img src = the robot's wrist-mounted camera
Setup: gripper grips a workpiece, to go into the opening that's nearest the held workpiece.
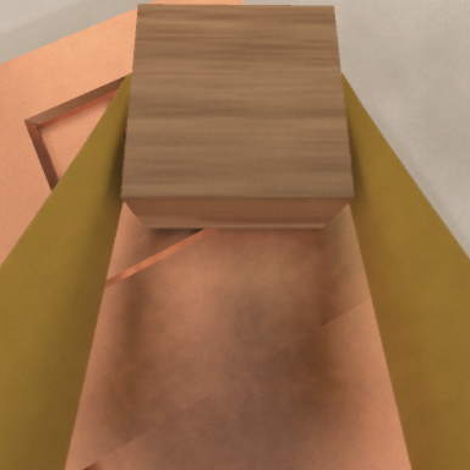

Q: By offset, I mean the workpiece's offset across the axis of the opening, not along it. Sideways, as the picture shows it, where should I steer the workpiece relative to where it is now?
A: Further left

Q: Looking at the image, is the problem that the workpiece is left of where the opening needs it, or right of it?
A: It's right of it.

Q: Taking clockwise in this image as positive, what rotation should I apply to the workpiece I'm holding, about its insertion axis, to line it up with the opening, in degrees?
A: -27°
